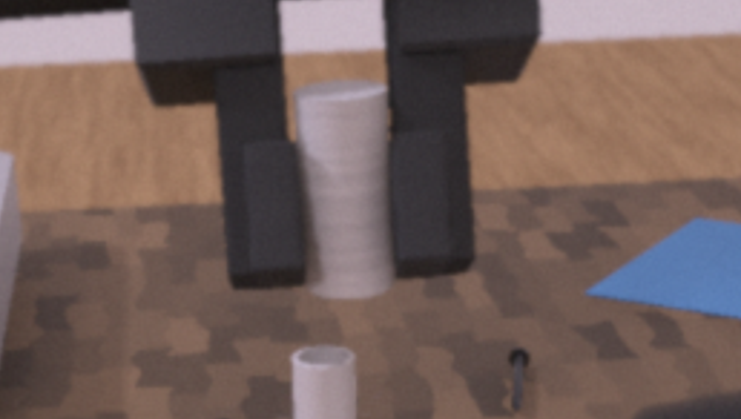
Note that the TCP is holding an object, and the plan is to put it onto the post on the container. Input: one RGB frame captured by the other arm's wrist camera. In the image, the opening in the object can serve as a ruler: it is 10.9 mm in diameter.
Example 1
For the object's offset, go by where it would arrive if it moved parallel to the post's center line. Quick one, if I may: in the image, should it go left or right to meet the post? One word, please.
left
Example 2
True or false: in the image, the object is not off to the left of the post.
True
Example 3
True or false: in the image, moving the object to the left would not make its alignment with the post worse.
True
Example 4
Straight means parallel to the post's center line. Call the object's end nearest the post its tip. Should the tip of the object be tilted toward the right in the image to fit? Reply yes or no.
no
